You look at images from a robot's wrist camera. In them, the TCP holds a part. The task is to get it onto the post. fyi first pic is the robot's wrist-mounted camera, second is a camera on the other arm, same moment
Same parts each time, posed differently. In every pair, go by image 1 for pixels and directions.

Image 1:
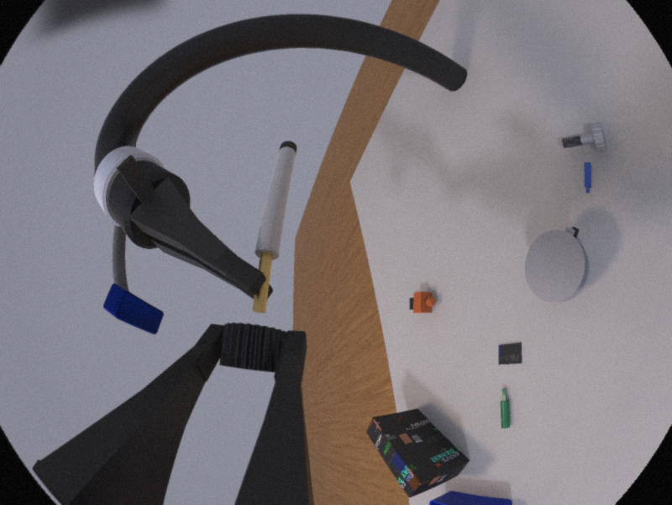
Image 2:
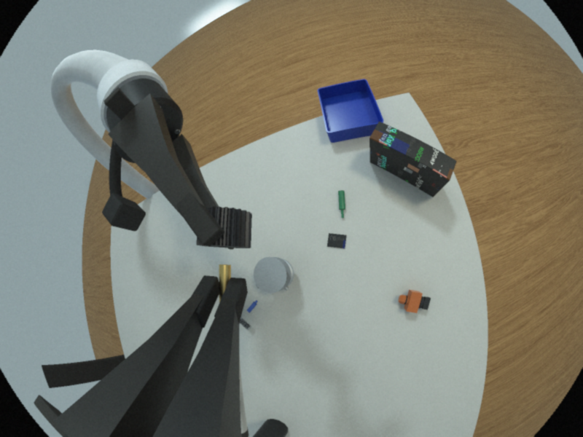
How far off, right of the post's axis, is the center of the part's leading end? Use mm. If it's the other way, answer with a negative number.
-0.5
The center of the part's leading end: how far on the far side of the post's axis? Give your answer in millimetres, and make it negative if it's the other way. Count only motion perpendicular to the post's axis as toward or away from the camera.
-1.0

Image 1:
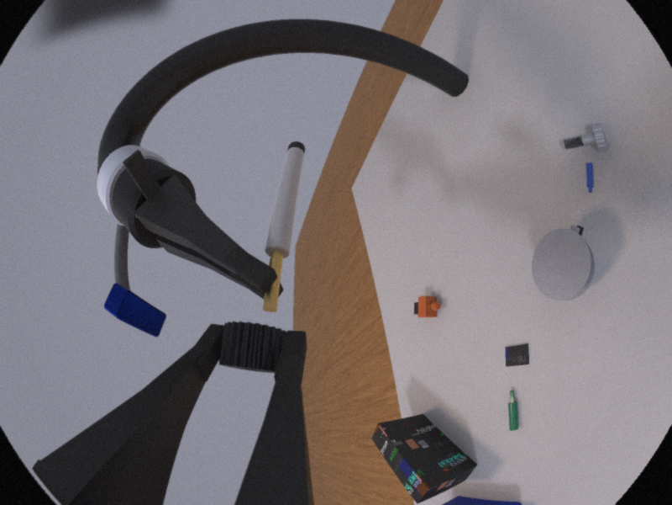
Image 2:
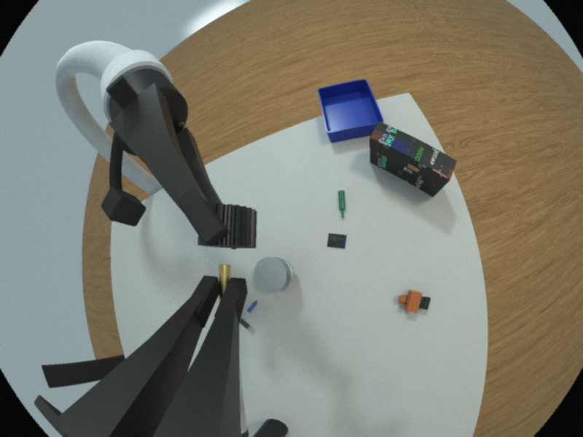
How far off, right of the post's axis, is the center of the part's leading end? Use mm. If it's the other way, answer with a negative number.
-5.7
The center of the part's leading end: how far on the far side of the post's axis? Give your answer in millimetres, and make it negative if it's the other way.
+5.0
